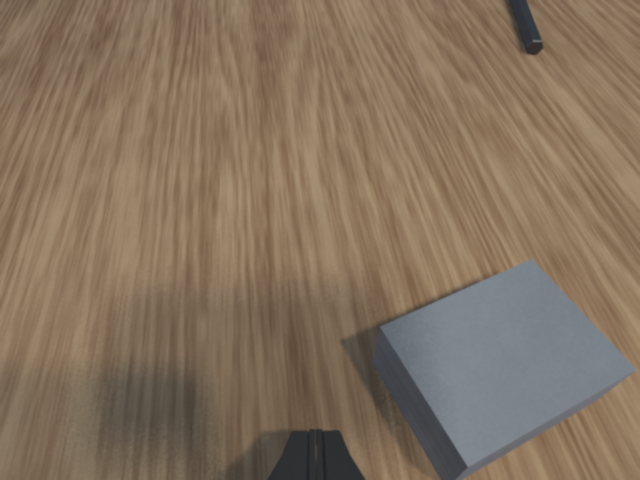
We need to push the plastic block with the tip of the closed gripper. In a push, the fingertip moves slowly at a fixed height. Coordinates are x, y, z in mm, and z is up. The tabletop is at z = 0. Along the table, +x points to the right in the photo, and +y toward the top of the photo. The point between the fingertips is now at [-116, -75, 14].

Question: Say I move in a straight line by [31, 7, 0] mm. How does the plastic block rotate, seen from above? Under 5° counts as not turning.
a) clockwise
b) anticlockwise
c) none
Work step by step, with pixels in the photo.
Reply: The push goes from [315, 452] to [445, 421].
In the photo, it goes mostly right.
The center of mass is at [491, 365]. Projected to the push's height, it's at [495, 360].
The push's line passes below the center of mass.
Pushing right, below the center of mass, turns it counterclockwise.
Answer: b
